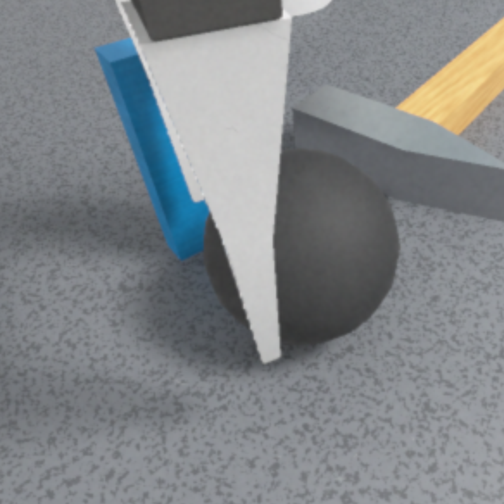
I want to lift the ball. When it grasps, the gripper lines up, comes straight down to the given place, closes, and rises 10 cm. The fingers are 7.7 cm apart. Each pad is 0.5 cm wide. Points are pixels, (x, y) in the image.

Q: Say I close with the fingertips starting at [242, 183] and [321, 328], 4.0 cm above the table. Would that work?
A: Yes
